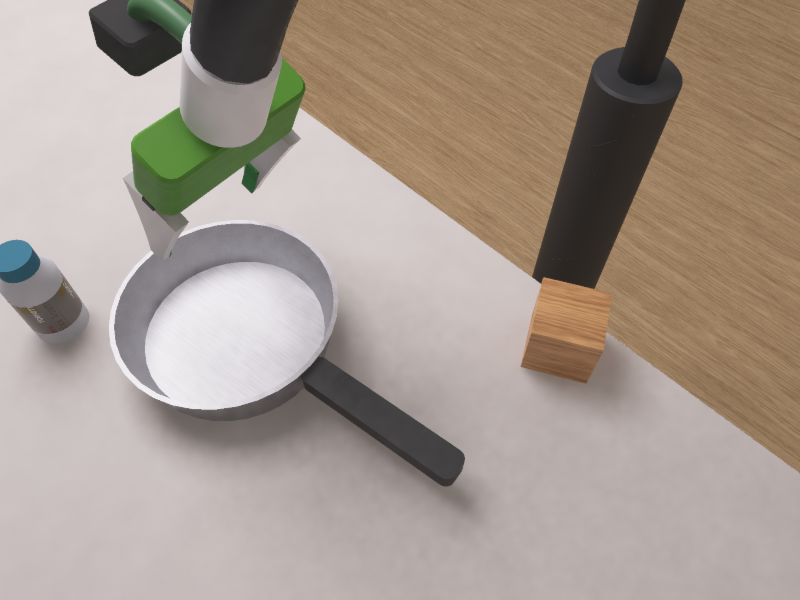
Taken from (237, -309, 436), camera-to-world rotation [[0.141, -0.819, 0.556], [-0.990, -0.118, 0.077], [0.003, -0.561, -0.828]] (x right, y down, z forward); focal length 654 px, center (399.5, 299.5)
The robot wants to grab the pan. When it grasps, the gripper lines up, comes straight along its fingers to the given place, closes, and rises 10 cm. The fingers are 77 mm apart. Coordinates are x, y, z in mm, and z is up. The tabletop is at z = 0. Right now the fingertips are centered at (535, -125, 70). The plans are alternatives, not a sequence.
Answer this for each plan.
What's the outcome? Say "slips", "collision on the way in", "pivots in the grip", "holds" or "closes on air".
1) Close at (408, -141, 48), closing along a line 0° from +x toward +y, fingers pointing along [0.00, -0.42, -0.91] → closes on air
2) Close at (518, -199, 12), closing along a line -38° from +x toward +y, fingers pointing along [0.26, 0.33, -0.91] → pivots in the grip
